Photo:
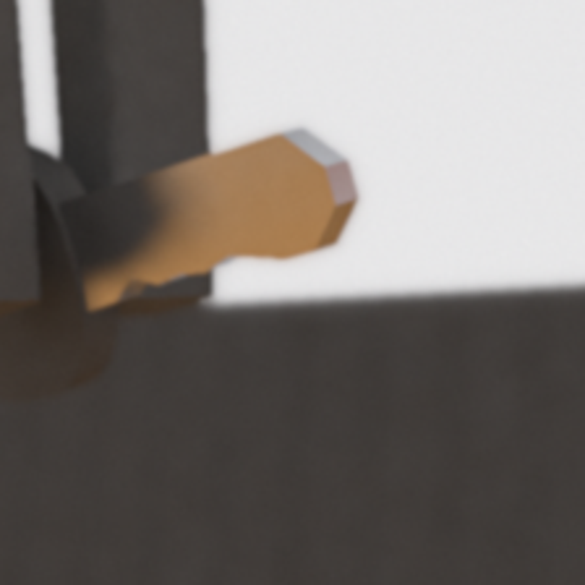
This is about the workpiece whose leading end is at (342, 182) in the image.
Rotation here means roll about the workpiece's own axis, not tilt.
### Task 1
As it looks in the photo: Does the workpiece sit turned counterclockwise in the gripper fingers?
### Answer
yes

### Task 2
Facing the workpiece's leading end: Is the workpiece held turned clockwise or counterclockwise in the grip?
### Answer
counterclockwise

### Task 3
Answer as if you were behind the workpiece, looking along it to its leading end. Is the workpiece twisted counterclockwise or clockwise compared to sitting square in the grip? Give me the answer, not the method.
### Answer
clockwise

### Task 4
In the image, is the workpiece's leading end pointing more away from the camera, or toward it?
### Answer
toward
